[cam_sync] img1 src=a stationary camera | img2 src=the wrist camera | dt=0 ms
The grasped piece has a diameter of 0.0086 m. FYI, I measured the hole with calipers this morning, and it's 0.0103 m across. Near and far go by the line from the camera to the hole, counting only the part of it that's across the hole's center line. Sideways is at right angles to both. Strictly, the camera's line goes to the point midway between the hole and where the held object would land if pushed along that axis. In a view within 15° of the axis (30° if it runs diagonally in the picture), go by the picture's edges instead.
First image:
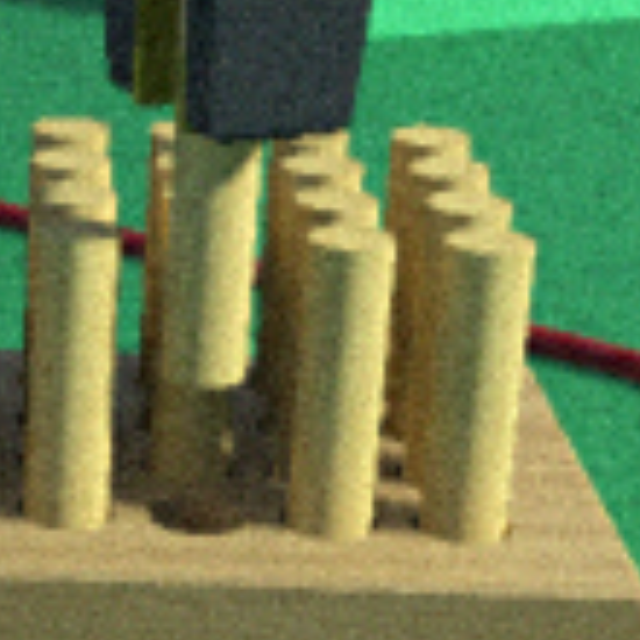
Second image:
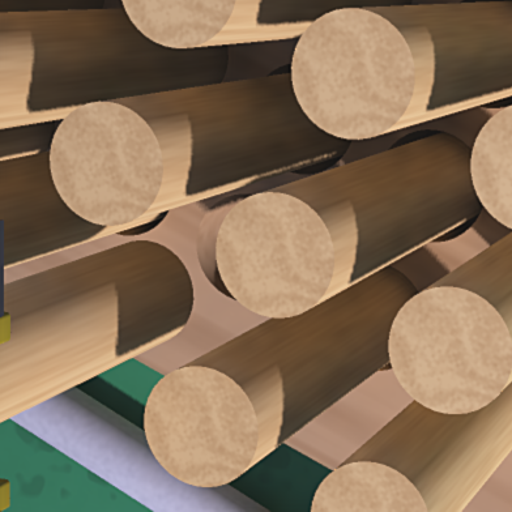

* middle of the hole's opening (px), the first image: [196, 516]
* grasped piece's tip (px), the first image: [202, 372]
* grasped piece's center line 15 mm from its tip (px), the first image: [211, 230]
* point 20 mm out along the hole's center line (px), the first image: [208, 334]
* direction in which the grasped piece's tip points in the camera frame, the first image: [0.00, 0.94, 0.35]
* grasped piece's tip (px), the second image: [145, 292]
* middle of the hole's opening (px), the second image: [247, 248]
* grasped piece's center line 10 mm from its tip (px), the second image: [69, 323]
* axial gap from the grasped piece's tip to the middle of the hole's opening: 16.1 mm
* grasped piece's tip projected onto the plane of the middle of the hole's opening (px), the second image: [241, 252]
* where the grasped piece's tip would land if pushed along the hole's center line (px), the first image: [193, 518]
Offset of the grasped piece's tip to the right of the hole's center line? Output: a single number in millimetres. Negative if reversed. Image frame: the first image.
-0.3
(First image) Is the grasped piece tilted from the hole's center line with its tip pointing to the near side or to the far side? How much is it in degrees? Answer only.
0.0°
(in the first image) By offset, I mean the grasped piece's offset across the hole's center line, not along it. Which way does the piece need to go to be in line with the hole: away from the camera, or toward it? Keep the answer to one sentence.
It needs to go away from the camera.
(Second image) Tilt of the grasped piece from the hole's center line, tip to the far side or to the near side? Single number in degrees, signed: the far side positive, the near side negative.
0.0
